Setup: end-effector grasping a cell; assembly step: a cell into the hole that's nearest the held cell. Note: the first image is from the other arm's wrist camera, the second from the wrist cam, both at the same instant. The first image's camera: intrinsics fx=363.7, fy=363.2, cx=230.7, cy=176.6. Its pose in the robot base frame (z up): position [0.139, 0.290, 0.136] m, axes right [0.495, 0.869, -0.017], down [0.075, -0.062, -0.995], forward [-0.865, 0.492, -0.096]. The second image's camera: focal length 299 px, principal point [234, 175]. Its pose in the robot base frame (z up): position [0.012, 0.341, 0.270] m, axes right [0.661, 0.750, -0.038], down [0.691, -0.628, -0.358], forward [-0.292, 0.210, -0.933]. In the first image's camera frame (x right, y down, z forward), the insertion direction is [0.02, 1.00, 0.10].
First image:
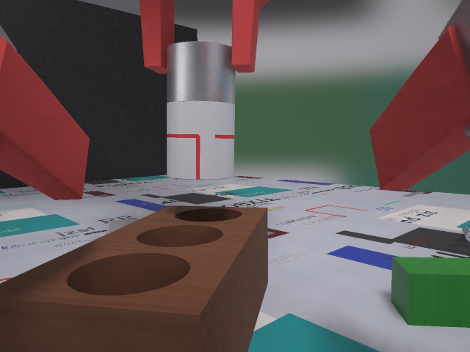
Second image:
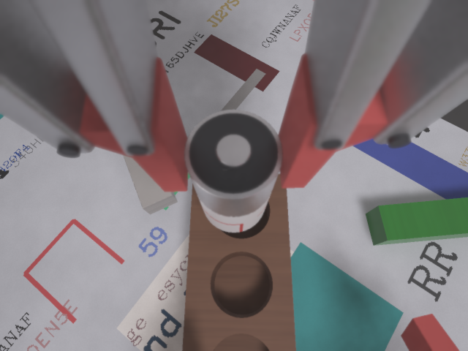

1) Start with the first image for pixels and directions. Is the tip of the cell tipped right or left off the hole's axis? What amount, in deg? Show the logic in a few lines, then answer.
Tip at [200, 176]
50 mm back along its center line: [201, 73]
If it were straight, that would be at [198, 73]
The difference has a component of 3.3 px right
At about 2.08 px/mm, that's 3.3 / 2.08 = 1.6 mm
Its top leans asin(1.6 / 50) = 2° that way, so its tip points left
Answer: 2° left
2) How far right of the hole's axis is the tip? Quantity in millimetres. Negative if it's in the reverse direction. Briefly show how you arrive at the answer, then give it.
Tip at [200, 176], hole at [208, 214]
Gap along the axis ≈ 19.2 mm
Pushed straight in, it lands at [201, 214]
Its miss has a component of 7.0 px left
Scale that way ≈ 2.0 px/mm
Offset = 7.0 / 2.0 = 3.5 mm
Answer: -3.5
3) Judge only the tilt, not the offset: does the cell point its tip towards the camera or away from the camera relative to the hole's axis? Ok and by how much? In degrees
1° away
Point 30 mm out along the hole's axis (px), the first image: [207, 154]
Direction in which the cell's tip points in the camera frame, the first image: [-0.02, 0.99, 0.11]
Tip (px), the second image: [234, 201]
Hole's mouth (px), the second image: [241, 209]
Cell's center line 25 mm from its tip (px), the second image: [233, 185]
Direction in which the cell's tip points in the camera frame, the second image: [0.00, 0.35, 0.94]
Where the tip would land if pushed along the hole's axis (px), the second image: [235, 210]
